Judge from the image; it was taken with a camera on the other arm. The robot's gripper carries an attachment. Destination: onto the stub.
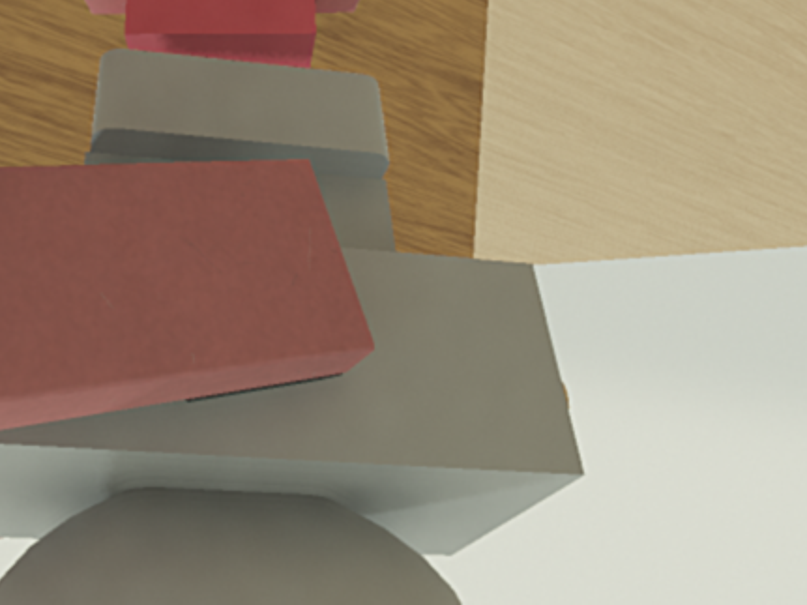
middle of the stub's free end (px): (221, 71)
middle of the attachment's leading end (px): (221, 140)
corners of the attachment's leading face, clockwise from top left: (101, 44), (383, 74), (315, 214), (86, 195)
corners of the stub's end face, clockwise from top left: (124, 34), (316, 33), (304, 102), (143, 103)
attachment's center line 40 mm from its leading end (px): (221, 506)
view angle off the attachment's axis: 56°
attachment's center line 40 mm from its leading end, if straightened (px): (220, 518)
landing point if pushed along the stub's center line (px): (221, 71)

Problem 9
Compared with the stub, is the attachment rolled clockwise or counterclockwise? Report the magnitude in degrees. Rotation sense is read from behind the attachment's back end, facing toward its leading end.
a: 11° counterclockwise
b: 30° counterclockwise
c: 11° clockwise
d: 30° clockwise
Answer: c

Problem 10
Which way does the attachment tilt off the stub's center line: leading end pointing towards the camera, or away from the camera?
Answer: away

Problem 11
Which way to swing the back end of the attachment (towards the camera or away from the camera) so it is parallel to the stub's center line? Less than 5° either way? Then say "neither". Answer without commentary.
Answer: away

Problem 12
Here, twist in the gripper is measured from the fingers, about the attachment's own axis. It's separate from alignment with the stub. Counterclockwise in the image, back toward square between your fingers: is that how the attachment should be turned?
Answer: No

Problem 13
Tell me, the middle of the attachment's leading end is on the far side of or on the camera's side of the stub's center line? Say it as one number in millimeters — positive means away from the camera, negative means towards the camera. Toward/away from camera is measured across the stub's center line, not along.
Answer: -0.1

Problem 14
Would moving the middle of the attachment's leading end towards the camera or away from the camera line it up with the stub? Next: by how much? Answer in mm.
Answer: away, 0.1 mm

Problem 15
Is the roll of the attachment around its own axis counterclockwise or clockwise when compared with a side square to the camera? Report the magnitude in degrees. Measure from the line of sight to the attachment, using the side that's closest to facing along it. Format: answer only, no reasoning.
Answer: clockwise, 10°
